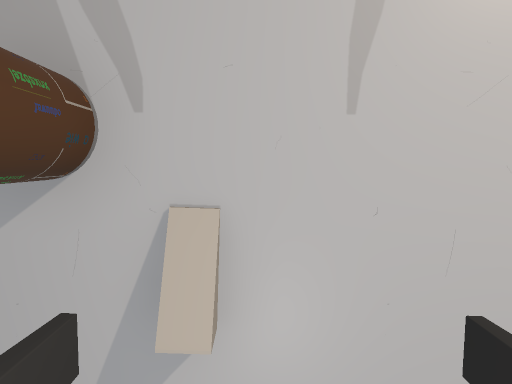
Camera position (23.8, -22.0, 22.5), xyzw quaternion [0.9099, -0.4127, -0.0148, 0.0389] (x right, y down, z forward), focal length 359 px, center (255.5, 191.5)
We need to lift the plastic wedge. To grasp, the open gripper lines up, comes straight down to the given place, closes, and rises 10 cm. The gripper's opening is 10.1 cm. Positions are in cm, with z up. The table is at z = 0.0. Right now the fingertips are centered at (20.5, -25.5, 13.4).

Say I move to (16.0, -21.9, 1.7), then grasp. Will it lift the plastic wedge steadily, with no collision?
No

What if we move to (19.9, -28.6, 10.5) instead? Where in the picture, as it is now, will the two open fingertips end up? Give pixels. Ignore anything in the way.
(177, 368) and (466, 369)

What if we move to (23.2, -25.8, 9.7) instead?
(182, 243) and (462, 245)
